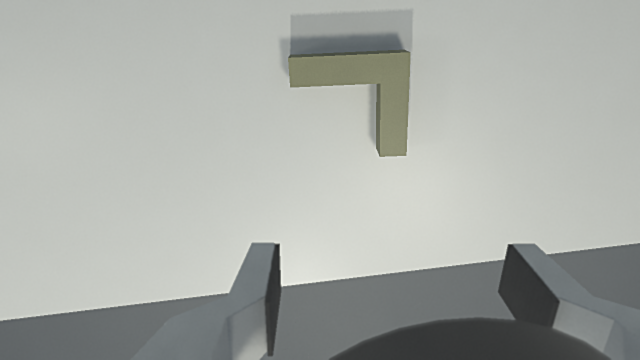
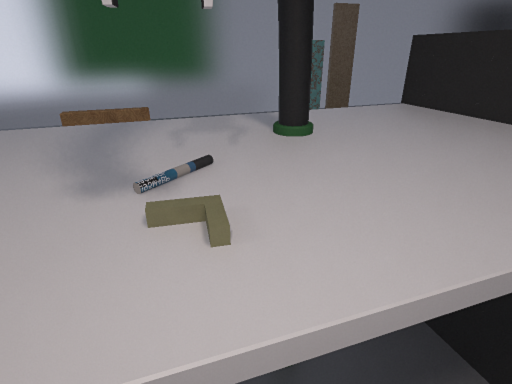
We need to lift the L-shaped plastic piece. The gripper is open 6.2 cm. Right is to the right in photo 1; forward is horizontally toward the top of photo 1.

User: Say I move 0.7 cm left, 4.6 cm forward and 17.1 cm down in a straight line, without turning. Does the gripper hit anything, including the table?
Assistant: No
